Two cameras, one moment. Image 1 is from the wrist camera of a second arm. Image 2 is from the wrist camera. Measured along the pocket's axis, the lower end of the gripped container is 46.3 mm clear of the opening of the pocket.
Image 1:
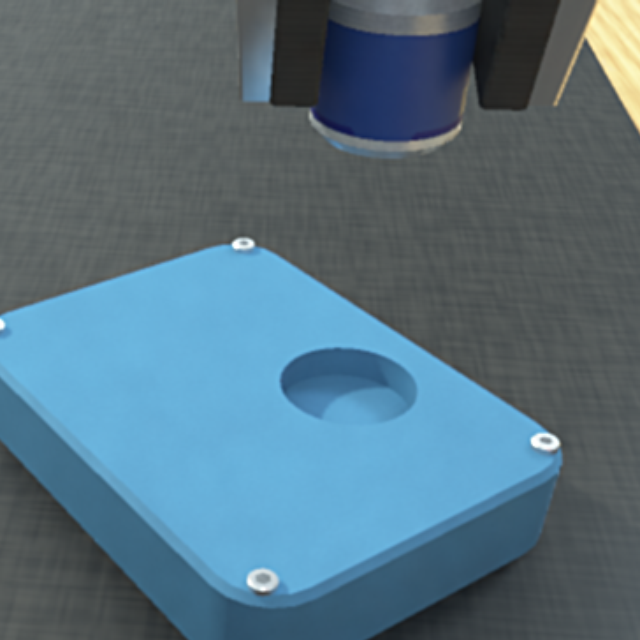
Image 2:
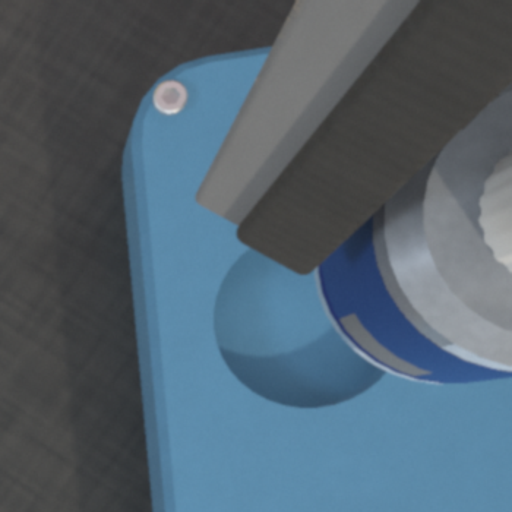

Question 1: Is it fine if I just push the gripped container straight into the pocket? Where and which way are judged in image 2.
Yes. It's lined up and straight, so push it straight in.
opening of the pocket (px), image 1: [348, 384]
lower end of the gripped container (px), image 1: [382, 132]
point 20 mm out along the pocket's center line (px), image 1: [362, 285]
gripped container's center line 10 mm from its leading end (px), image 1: [391, 66]
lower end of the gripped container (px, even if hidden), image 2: [439, 262]
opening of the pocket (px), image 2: [309, 317]
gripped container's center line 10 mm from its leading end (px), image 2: [486, 242]
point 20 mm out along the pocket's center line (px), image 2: [353, 298]
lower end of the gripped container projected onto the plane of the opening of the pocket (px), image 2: [309, 317]
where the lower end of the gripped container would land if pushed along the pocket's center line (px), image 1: [347, 384]
